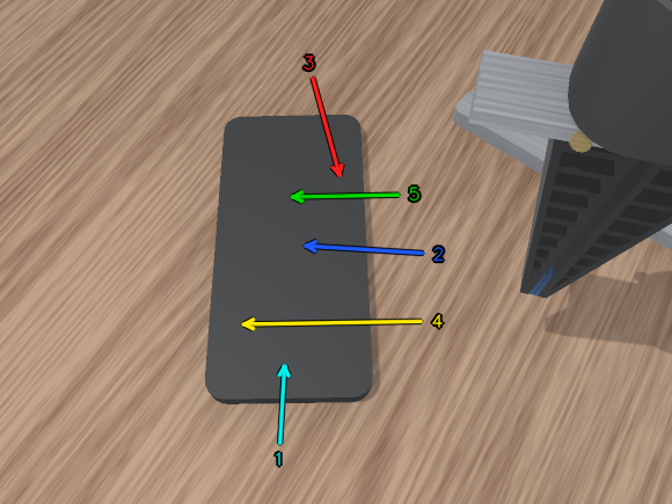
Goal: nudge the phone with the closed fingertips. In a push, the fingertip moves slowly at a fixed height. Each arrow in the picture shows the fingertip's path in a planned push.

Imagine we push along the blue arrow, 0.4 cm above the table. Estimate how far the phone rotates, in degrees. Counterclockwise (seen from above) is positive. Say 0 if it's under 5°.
0
